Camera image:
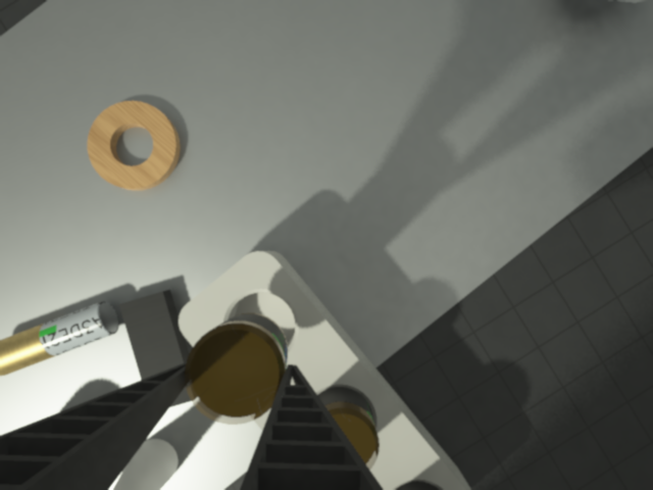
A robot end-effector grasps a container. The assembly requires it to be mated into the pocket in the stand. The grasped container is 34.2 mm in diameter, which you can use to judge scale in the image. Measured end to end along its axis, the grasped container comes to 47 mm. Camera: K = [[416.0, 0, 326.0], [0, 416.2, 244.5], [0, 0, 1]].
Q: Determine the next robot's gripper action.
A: Swing the container's back end 3 deg left and 4 deg toward the bottom of the picture, pivoting on its leading end. Shift the container 1.0 mm right and 5.7 mm toward the top of the picture. Then push it straight in.
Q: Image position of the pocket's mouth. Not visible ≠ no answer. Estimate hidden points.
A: [260, 327]
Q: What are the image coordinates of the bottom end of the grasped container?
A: [250, 350]
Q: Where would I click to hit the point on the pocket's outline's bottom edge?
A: [260, 361]
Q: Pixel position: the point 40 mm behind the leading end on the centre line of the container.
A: [237, 370]
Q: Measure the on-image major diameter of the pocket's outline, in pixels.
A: 69 px
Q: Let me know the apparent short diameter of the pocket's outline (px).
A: 68 px
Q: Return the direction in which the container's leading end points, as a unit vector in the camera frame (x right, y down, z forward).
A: [-0.07, 0.08, 0.99]
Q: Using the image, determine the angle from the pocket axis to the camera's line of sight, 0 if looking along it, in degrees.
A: 13 deg
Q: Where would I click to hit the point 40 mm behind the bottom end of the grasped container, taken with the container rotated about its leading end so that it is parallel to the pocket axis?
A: [231, 378]
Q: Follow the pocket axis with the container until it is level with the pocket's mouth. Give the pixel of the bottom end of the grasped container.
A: [258, 338]
